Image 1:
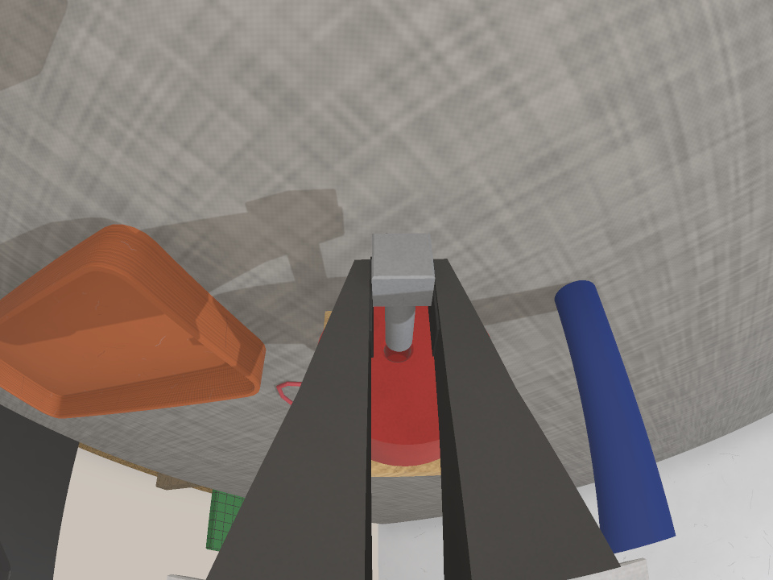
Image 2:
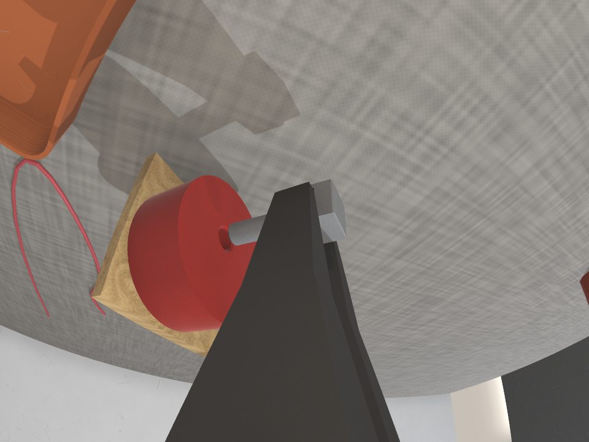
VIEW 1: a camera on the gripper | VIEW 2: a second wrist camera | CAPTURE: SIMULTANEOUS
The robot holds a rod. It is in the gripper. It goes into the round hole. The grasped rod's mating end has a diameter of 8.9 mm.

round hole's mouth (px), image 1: (397, 348)
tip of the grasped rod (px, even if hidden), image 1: (398, 341)
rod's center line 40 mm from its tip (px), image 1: (402, 262)
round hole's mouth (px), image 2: (226, 238)
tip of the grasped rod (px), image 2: (232, 234)
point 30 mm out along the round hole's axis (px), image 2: (297, 218)
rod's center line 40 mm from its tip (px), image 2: (330, 210)
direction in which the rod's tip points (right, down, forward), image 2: [-0.92, 0.22, 0.33]
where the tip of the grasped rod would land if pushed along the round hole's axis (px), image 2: (227, 236)
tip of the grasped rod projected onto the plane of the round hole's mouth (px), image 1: (398, 345)
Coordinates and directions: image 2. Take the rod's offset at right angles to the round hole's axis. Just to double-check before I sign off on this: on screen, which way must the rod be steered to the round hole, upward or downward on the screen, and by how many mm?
Downward, 0.7 mm
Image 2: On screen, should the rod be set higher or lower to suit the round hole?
lower
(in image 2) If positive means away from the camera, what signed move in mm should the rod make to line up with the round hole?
-1.2 mm
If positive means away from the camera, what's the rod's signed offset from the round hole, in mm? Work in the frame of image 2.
+1.2 mm
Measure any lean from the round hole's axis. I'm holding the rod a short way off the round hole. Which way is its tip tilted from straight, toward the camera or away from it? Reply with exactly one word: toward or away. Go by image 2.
away
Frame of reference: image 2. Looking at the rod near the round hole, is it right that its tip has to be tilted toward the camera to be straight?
Yes
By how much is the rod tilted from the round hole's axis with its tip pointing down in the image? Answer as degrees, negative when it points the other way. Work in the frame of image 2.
-2
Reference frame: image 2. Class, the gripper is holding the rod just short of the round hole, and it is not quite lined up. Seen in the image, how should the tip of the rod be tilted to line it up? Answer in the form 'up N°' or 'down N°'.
down 2°
